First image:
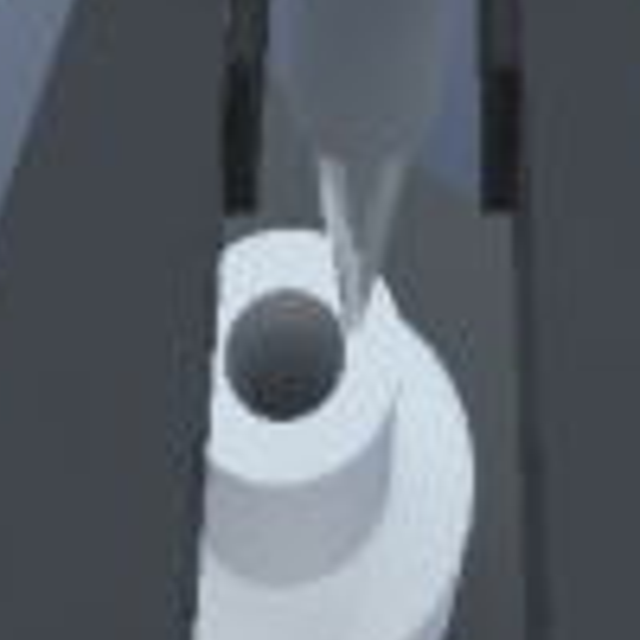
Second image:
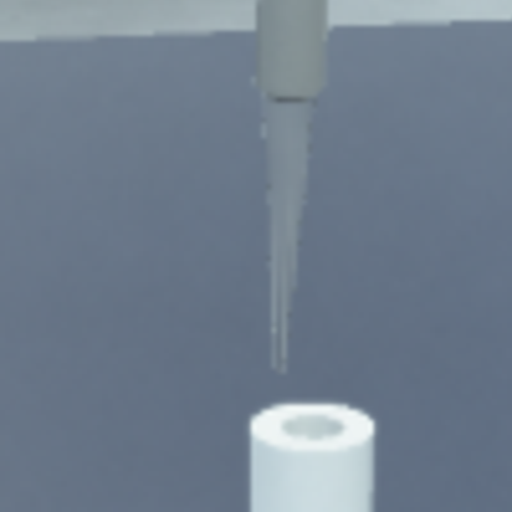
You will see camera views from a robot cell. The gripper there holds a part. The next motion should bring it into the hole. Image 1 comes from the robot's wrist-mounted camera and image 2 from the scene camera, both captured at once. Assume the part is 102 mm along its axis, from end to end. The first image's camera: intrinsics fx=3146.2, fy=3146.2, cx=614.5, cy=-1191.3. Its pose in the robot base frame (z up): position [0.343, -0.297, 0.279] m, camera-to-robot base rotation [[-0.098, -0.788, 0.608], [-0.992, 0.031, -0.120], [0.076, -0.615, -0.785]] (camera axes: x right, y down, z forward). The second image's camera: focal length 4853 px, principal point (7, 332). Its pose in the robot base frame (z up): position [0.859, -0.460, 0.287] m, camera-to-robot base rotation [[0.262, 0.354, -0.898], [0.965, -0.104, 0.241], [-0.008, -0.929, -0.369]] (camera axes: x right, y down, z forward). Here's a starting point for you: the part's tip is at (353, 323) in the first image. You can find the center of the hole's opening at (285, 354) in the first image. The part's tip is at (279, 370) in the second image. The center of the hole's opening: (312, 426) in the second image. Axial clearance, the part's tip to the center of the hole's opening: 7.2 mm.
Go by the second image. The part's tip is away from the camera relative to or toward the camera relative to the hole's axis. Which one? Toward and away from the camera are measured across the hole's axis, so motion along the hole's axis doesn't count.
Toward
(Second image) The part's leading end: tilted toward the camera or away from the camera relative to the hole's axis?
Away
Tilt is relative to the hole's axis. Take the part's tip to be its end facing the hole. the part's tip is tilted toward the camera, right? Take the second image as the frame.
no
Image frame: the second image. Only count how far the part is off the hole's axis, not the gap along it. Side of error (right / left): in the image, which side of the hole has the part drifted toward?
Left
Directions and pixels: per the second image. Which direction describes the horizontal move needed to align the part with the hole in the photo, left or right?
Right
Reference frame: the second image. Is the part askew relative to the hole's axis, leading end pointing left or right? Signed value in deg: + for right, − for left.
-1.2
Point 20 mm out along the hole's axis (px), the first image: (282, 268)
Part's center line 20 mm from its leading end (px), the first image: (359, 196)
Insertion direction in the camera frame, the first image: [-0.08, 0.62, 0.78]
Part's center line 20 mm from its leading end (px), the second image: (285, 207)
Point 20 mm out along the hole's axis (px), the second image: (315, 259)
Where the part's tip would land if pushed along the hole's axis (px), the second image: (278, 430)
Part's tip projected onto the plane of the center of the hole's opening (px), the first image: (352, 352)
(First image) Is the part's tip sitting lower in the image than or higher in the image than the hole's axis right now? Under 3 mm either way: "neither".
neither
